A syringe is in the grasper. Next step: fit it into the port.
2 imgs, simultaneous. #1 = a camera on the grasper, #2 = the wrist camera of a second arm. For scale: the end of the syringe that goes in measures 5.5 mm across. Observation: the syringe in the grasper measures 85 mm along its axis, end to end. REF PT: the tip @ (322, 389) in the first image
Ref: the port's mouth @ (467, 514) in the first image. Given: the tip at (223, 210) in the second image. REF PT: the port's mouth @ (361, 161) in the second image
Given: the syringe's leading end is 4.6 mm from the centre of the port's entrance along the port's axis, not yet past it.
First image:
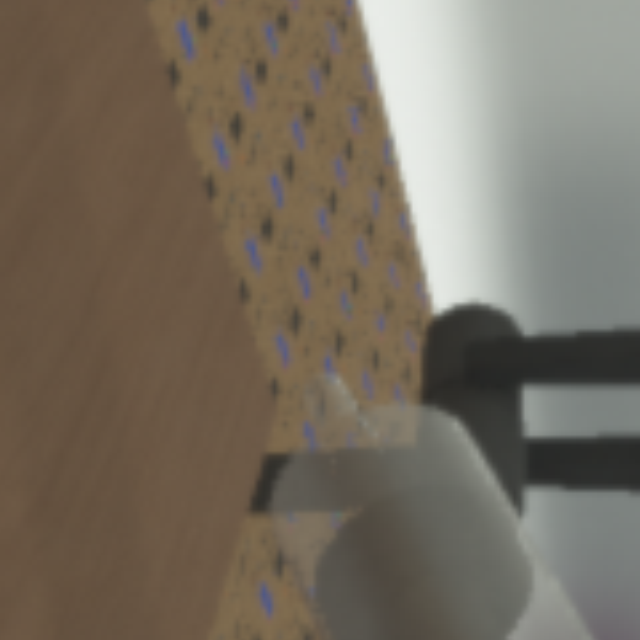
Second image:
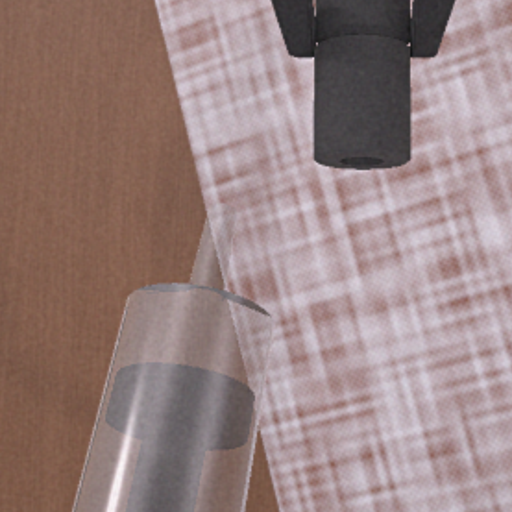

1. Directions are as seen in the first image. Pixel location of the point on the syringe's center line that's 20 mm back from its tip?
(382, 507)
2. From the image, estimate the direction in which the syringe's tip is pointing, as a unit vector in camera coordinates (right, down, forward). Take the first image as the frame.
[-0.27, -0.60, 0.75]
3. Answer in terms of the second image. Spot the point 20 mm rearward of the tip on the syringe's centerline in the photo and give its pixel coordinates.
(198, 329)
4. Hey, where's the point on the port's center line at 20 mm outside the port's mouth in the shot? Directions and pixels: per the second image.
(360, 308)
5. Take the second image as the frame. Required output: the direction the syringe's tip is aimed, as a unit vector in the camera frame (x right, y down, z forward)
[0.10, -0.85, 0.52]
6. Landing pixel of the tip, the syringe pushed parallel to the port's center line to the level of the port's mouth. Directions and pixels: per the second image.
(224, 181)
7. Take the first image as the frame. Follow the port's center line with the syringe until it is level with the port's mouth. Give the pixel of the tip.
(326, 361)
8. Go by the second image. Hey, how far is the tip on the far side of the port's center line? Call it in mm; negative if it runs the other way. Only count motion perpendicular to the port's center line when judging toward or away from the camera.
19.5
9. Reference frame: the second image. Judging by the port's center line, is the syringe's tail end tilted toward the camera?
Yes
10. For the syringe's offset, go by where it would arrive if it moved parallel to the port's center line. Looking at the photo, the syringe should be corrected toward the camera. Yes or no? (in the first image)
No
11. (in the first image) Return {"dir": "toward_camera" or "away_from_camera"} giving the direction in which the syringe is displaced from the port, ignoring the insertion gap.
{"dir": "toward_camera"}
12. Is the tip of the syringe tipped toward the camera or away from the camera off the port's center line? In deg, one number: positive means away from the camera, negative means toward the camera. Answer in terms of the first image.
5
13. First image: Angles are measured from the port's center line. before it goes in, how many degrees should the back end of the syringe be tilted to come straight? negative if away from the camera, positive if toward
-5°
